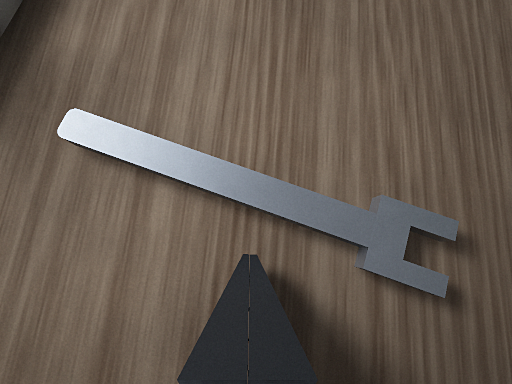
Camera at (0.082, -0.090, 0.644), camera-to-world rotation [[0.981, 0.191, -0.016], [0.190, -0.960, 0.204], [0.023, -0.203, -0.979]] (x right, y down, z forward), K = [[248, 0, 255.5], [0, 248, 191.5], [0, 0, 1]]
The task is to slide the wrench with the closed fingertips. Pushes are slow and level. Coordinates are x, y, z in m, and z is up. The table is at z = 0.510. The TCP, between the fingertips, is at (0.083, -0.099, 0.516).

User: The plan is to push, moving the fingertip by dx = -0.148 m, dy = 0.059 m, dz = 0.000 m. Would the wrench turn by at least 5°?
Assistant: No.

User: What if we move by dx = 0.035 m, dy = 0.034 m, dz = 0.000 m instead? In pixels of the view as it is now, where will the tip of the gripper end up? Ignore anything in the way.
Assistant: (327, 208)

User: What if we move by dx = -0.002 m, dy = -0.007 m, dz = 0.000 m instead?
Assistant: (242, 275)

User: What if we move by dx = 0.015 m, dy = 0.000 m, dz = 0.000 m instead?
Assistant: (280, 267)
